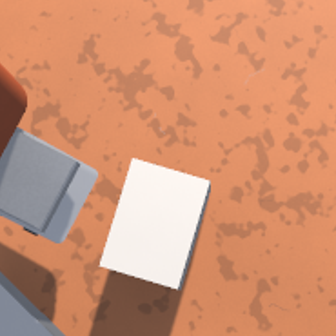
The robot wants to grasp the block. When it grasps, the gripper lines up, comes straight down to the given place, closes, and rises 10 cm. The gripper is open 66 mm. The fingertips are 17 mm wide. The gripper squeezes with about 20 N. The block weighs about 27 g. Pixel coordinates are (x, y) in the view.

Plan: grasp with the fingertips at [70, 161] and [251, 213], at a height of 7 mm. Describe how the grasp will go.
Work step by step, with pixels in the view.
Way in: clear.
The fingers overlap it by 24 mm from their tips.
Width at the pads: 26 mm
Once gripped, the pads press on it head-on.
Weight: about 27 g
Center of mass: [157, 226], 15 mm horizontally from the middle of where it's gripped
The pads can hold that.
Answer: It's held firmly, and lifts cleanly.
